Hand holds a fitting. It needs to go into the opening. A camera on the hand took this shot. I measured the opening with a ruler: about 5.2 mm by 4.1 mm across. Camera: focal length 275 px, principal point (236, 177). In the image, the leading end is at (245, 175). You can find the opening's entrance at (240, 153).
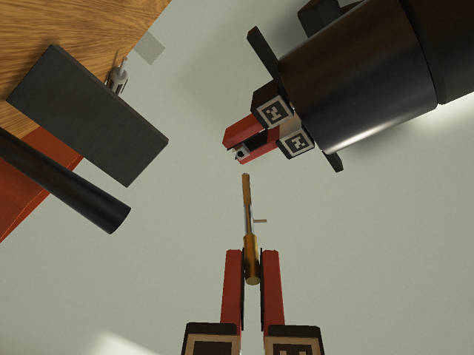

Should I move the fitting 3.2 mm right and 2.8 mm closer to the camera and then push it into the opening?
Not yet. That move goes the wrong way. Swing the fitting's back end 3 degrees left, pivoting on its leading end. Twist it 35 degrees counterclockwise, as seen from its back end. Shift the fitting 3.2 mm left and 2.8 mm closer to the camera. Then slide it straight in.
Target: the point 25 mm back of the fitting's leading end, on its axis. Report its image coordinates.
(247, 202)
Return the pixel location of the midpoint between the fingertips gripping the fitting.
(252, 259)
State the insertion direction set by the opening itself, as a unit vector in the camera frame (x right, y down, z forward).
[0.03, -0.64, 0.77]
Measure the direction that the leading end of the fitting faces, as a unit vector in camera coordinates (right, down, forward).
[-0.02, -0.61, 0.79]
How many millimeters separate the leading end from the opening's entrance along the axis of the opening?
20.1 mm
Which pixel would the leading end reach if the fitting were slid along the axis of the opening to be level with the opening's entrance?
(245, 157)
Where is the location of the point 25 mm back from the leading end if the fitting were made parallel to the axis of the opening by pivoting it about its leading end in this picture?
(244, 203)
